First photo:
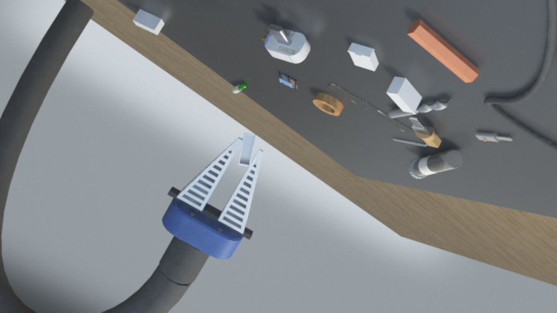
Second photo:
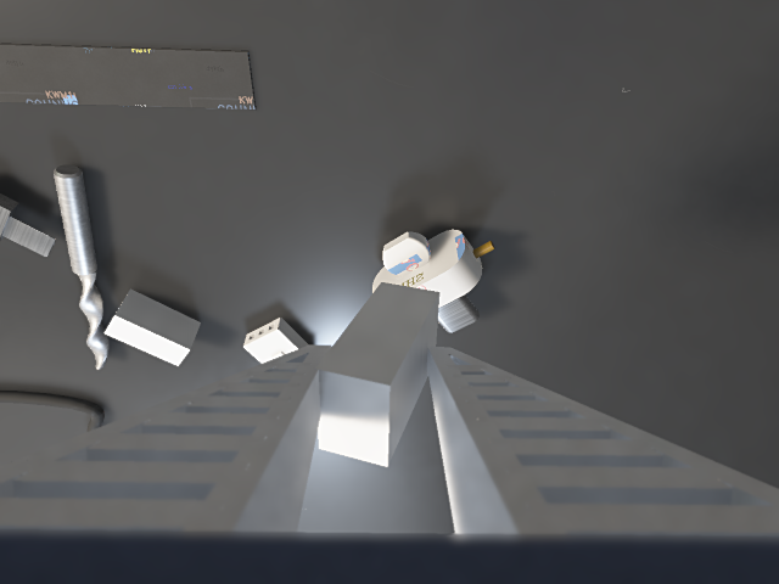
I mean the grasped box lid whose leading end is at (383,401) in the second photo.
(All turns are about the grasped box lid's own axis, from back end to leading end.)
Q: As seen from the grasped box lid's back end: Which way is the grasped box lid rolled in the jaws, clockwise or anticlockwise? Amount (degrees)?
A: clockwise, 18.7°
